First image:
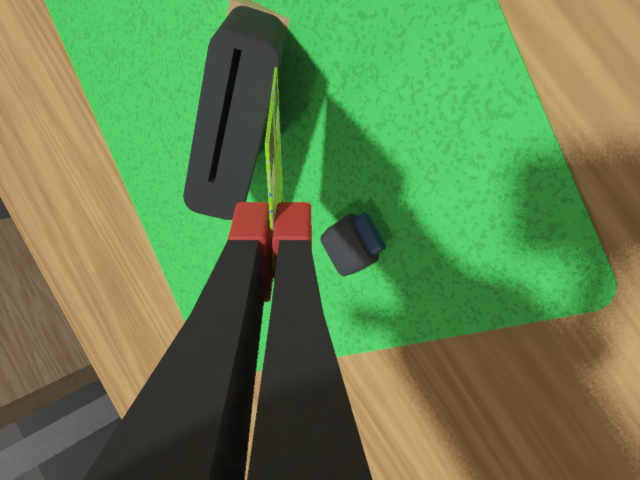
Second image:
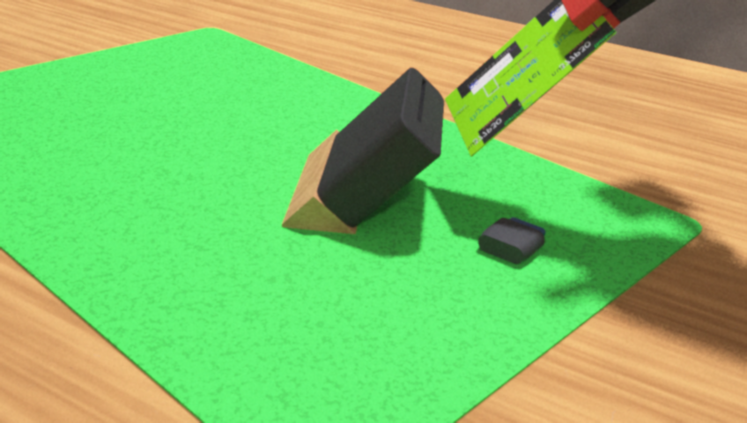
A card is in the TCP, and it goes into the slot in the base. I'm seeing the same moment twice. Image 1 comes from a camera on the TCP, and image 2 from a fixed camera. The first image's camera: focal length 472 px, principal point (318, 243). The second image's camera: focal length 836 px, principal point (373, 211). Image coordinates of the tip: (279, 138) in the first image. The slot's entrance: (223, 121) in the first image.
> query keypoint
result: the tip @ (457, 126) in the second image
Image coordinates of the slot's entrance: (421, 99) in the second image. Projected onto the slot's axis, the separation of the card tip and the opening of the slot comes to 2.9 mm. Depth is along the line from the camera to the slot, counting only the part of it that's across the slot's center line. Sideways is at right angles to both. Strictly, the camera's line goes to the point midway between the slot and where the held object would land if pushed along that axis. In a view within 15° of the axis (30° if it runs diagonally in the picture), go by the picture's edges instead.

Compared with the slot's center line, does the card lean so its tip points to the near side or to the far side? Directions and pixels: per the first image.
Far side
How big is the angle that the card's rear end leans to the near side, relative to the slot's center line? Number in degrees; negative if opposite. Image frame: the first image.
4
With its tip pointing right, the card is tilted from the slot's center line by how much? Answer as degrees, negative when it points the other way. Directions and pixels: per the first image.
0
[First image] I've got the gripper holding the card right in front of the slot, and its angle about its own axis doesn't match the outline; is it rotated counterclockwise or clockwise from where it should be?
It's rotated 17° counterclockwise from where it should be.
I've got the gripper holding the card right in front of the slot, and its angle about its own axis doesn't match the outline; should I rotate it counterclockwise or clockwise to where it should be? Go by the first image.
Rotate it 17° clockwise.
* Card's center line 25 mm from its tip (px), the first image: (278, 161)
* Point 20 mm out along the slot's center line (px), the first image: (216, 140)
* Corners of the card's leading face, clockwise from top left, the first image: (274, 71), (277, 71), (283, 197), (281, 197)
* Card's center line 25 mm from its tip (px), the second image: (495, 93)
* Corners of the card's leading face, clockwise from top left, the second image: (444, 100), (446, 101), (470, 155), (469, 154)
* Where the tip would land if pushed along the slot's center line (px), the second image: (452, 130)
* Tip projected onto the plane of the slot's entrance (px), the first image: (279, 135)
